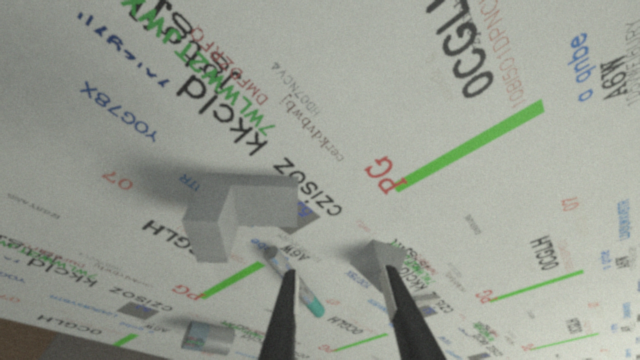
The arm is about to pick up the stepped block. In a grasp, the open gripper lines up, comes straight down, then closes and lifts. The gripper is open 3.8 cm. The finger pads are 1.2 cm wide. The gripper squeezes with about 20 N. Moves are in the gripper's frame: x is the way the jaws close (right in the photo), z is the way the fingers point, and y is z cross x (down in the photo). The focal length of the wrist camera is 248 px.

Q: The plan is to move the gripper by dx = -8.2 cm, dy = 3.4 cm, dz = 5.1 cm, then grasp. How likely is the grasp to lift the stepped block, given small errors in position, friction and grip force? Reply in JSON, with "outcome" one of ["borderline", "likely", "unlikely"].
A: {"outcome": "likely"}

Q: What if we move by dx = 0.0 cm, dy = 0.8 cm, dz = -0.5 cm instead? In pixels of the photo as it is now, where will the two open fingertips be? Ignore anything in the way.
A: [299, 294] and [381, 290]
